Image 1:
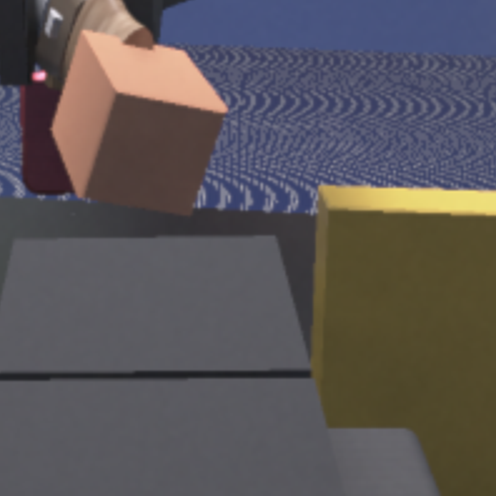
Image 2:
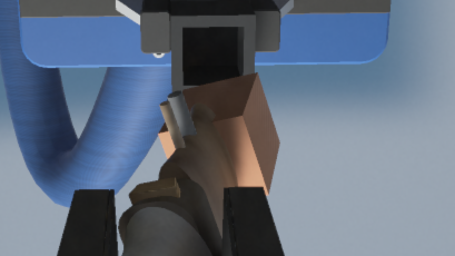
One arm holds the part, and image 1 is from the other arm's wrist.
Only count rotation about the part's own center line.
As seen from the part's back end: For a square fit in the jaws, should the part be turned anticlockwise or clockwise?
clockwise

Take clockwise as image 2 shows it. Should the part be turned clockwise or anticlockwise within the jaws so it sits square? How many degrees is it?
19 degrees clockwise
